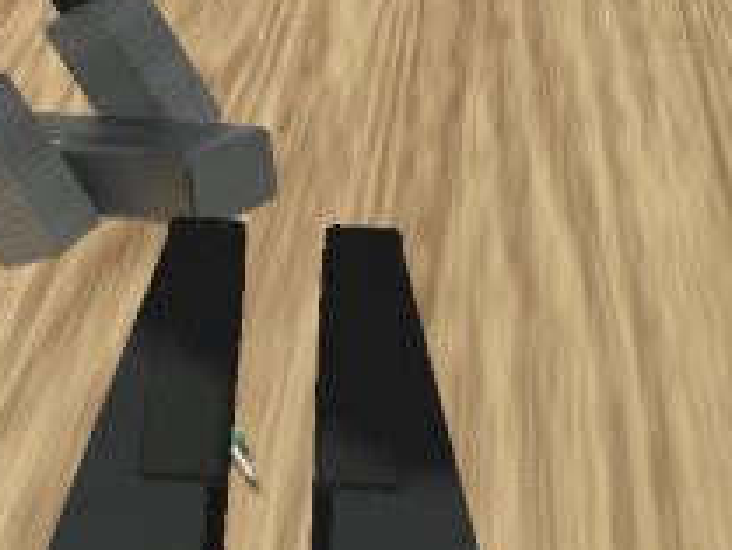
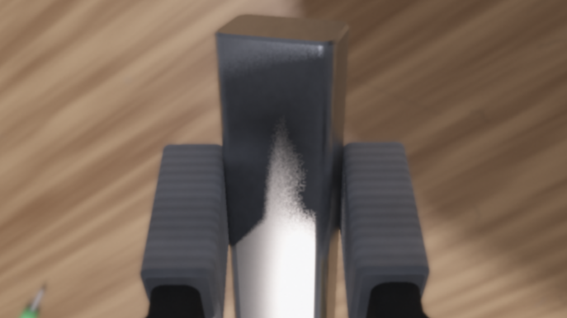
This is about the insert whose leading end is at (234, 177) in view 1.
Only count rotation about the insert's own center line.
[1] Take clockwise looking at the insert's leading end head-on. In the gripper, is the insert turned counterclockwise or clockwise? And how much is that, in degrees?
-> Clockwise, 17.3 deg

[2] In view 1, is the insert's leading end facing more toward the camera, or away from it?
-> Toward
